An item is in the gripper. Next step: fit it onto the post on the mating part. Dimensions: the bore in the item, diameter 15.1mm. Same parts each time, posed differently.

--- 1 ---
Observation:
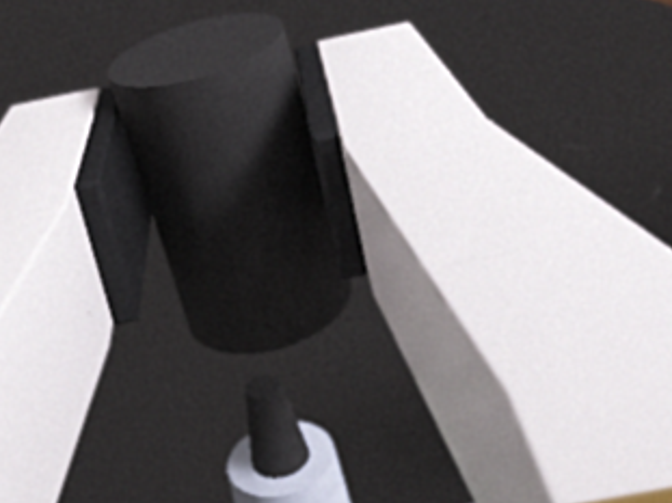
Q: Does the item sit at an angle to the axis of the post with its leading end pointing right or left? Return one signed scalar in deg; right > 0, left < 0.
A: 3
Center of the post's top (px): [262, 386]

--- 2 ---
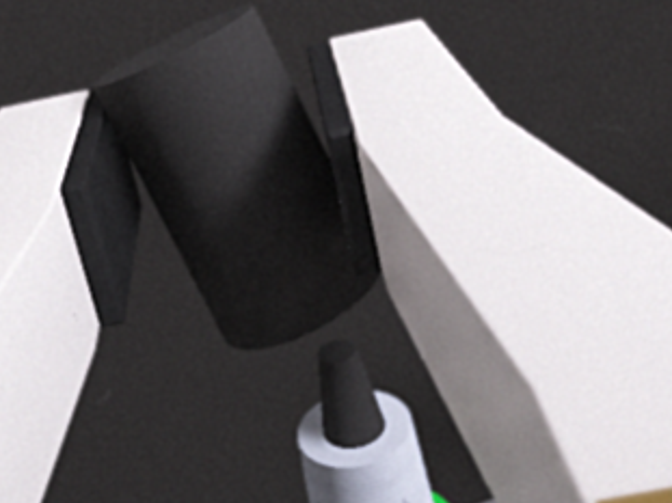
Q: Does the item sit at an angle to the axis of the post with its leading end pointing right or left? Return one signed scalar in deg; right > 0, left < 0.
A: 14
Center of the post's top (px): [337, 351]

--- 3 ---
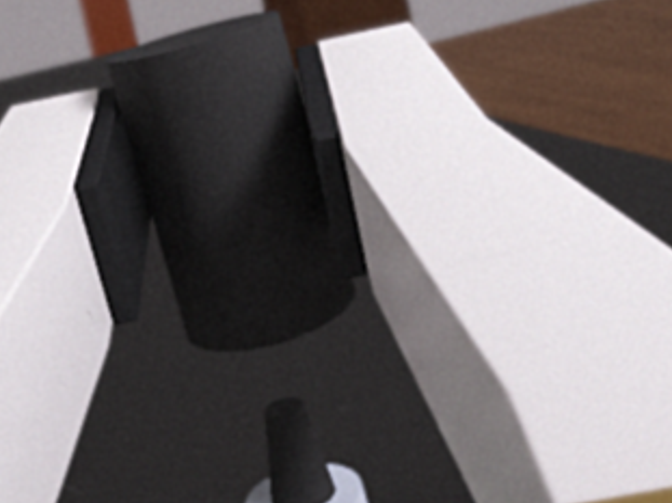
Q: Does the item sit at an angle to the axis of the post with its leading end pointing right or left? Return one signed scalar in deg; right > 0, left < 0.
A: 3
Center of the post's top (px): [283, 406]

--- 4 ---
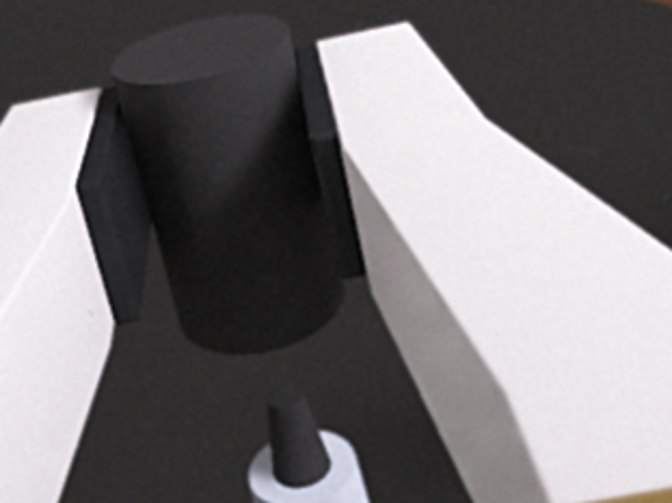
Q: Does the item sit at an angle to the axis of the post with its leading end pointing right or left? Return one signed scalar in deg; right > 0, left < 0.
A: 0
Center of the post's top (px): [284, 396]

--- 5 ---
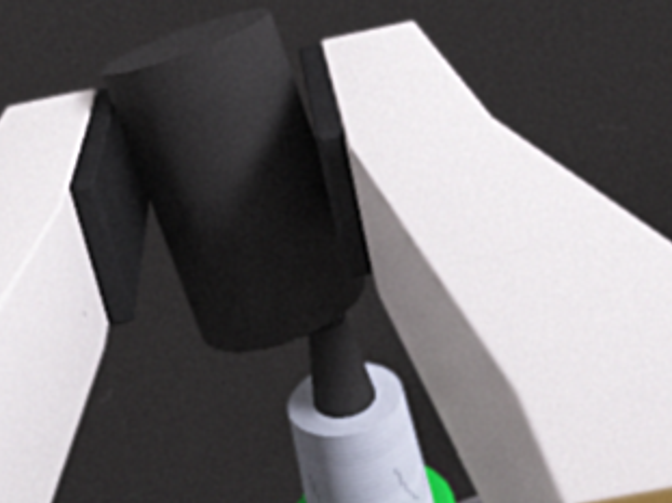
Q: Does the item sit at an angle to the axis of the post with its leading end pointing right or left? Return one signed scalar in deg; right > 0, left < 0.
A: 6
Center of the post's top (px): [325, 319]

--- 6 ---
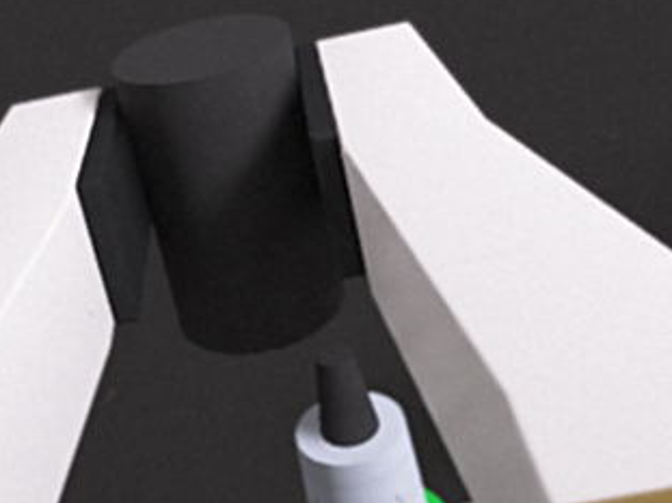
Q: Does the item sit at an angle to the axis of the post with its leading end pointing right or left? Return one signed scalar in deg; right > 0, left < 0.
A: 0
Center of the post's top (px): [333, 354]

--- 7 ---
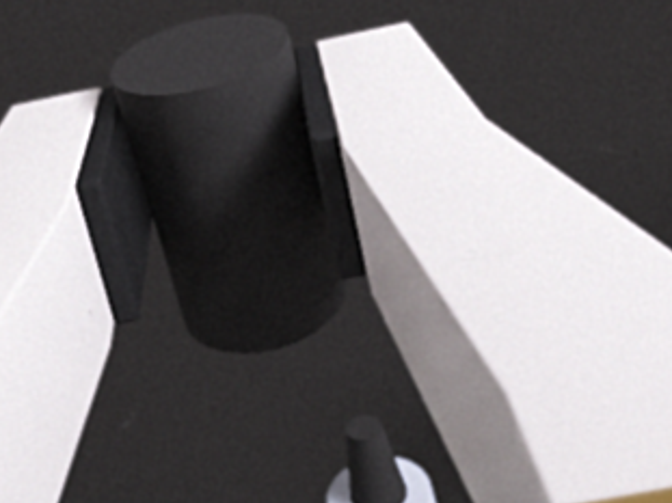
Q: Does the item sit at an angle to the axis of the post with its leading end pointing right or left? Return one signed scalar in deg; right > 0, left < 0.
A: 1
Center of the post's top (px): [363, 427]

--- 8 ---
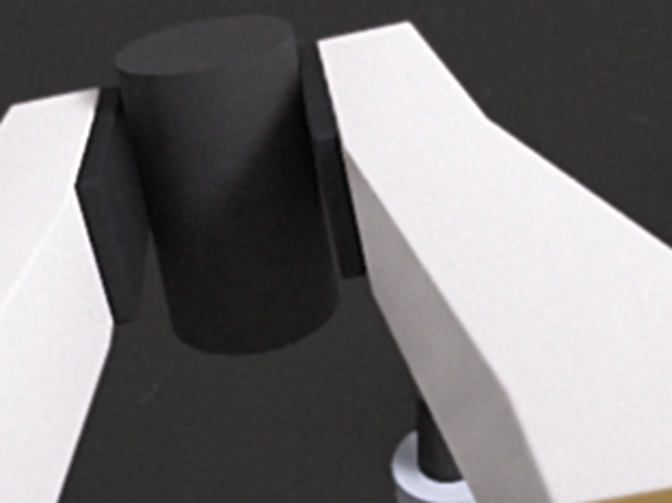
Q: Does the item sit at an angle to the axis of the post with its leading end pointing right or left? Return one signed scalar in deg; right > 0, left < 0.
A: -2
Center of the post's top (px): [434, 389]
